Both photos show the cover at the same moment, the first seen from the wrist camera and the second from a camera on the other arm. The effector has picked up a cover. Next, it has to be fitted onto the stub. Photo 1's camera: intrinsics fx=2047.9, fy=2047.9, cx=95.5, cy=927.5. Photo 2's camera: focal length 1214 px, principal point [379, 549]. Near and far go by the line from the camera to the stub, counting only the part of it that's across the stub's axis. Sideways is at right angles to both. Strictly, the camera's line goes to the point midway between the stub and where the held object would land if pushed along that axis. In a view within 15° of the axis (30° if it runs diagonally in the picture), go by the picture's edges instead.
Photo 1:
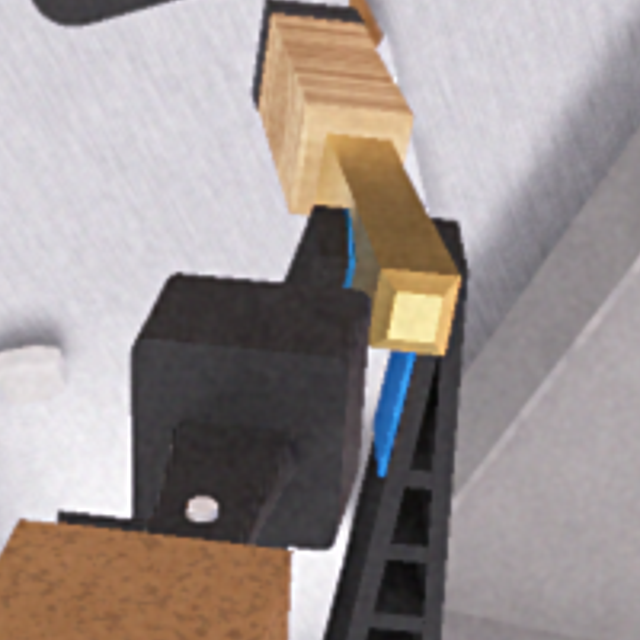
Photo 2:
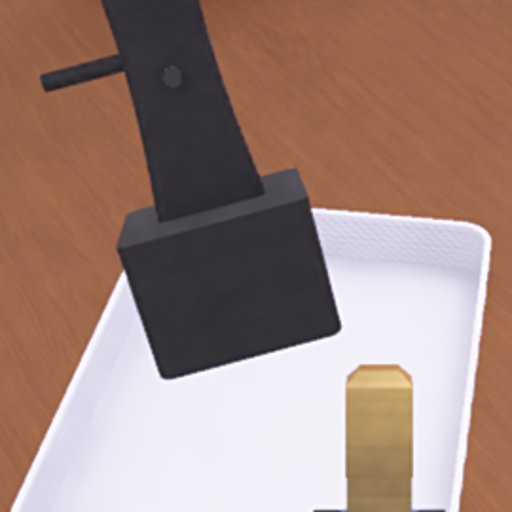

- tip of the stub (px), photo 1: [415, 317]
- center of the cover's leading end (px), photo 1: [264, 376]
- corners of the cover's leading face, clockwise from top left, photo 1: [165, 269], [373, 288], [358, 478], [163, 457]
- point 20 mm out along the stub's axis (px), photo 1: [450, 400]
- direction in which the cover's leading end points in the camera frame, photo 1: [0.24, -0.65, 0.72]
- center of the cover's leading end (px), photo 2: [249, 332]
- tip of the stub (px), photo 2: [379, 367]
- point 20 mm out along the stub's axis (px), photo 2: [379, 158]
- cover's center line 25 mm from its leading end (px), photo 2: [168, 60]
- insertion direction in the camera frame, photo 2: [0.00, 0.95, 0.31]
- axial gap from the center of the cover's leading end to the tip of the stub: 0.41 cm
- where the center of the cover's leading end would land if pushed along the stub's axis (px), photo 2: [251, 375]
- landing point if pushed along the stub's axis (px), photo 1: [260, 360]
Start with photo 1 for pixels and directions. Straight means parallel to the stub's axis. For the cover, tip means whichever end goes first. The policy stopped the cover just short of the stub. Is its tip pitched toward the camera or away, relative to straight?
Its tip is pitched toward the camera.
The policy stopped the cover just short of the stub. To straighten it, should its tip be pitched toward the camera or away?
Its tip should be pitched away from the camera.
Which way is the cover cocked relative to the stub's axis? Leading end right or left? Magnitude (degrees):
right, 16°
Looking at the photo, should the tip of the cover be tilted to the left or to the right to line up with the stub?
To the left.
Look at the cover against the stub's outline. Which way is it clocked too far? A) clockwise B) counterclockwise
B
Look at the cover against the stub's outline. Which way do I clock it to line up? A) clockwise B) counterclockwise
A
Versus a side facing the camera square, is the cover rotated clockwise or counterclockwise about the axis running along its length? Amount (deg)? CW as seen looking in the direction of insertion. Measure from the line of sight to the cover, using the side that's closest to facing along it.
counterclockwise, 18°
